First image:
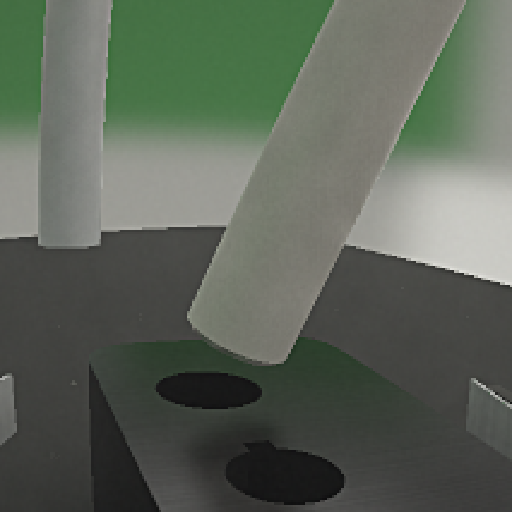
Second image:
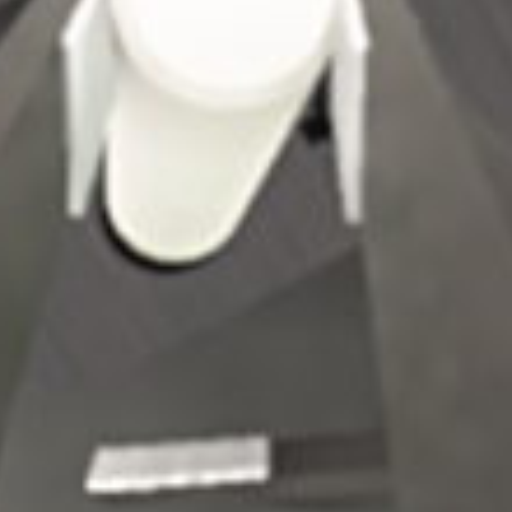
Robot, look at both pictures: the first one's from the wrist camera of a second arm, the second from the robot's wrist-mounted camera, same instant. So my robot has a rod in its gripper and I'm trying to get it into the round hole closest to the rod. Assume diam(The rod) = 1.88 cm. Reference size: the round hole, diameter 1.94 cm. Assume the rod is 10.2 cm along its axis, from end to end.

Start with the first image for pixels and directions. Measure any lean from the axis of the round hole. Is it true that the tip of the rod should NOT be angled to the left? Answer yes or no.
yes
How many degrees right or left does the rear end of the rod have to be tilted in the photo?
21° left.
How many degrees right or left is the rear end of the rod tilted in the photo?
21° right.
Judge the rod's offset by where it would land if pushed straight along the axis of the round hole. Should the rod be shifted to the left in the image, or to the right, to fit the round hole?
It should be shifted to the left.
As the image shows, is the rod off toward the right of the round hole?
Yes
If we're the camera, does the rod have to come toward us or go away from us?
away from us
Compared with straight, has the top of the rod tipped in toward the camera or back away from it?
It has tipped 3 degrees in toward the camera.
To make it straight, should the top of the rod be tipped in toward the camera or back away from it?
It should be tipped 3 degrees back away from the camera.
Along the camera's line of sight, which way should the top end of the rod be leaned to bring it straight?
Away from the camera
